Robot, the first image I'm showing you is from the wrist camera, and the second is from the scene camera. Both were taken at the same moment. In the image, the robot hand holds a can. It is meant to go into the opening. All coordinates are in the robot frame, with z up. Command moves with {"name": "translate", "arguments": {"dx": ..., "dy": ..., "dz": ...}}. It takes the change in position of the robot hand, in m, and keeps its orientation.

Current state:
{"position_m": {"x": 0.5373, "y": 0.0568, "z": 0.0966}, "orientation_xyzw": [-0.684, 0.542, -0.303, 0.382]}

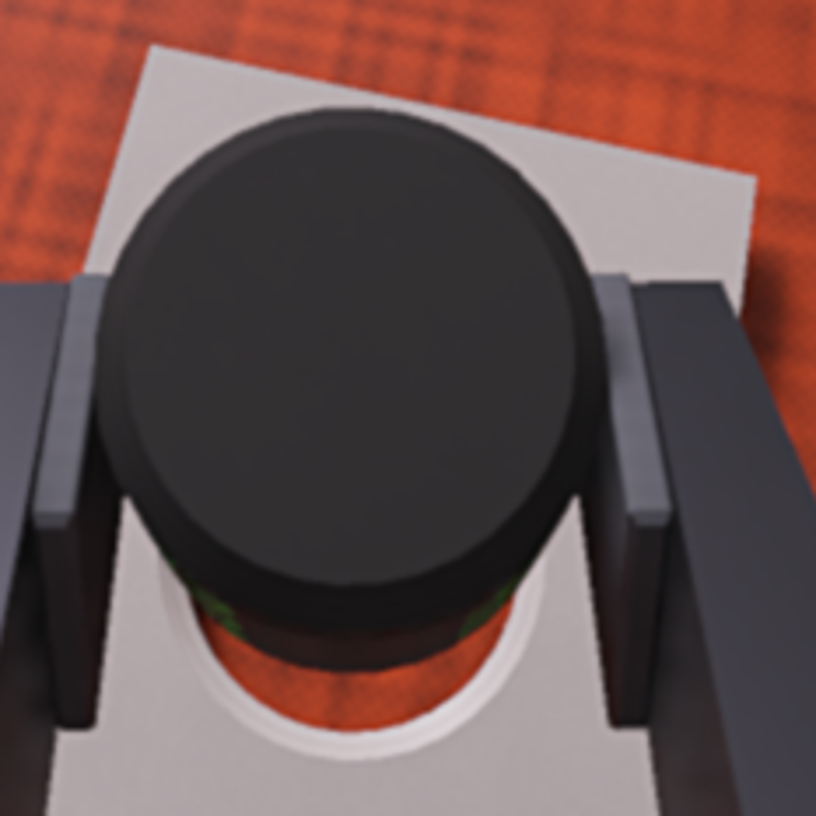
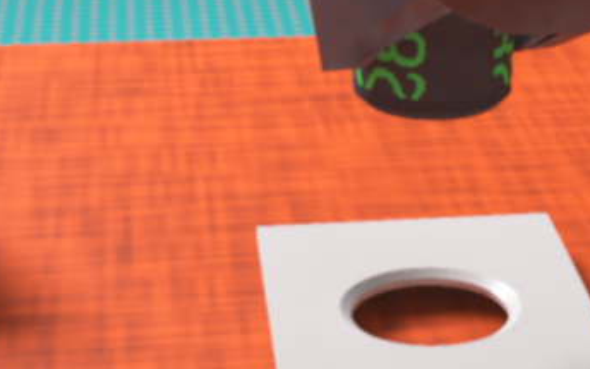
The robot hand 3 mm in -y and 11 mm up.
{"name": "translate", "arguments": {"dx": 0.0000, "dy": -0.0030, "dz": 0.0110}}
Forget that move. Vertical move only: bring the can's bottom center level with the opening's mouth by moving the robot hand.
{"name": "translate", "arguments": {"dx": 0.0000, "dy": 0.0000, "dz": -0.0408}}
